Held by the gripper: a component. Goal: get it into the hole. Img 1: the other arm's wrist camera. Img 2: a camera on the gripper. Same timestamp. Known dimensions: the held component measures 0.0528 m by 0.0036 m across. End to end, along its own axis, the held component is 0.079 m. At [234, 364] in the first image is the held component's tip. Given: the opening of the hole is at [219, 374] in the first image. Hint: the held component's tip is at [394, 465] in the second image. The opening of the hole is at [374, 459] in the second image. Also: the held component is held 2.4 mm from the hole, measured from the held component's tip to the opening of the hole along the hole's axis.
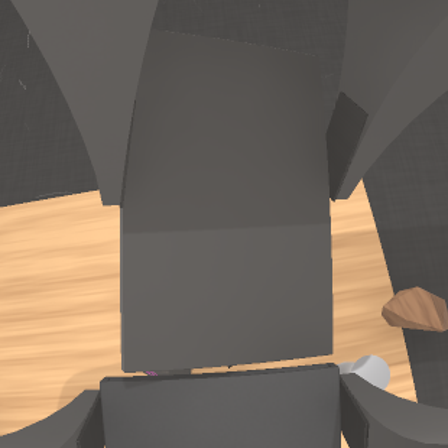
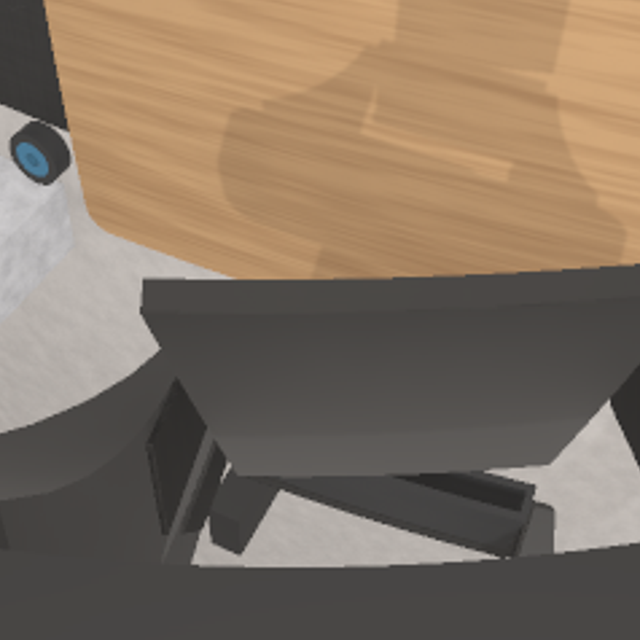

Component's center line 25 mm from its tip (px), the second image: [400, 431]
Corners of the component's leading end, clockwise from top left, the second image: [238, 456], [547, 445], [549, 465], [238, 476]
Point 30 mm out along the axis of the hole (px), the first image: [211, 248]
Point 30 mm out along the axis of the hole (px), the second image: [369, 410]
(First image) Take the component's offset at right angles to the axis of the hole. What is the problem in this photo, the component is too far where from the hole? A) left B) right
B
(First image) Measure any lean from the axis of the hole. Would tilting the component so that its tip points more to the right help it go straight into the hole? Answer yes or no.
yes
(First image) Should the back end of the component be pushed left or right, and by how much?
Left, 3°
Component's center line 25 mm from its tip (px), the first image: [233, 258]
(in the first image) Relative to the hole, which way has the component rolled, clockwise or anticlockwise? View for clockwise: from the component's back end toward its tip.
Anticlockwise
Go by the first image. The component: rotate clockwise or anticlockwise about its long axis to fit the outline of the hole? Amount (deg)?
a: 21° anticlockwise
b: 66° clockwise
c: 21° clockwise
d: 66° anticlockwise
c
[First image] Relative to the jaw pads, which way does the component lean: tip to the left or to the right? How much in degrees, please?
4° left
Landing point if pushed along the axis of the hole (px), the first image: [235, 374]
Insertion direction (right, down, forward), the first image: [0.06, 0.99, -0.14]
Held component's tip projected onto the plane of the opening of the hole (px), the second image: [394, 468]
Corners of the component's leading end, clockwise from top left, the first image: [121, 370], [325, 352], [332, 354], [124, 373]
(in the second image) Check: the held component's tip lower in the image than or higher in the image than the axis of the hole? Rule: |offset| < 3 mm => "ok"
ok
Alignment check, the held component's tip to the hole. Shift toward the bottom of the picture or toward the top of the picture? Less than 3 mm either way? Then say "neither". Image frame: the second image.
neither
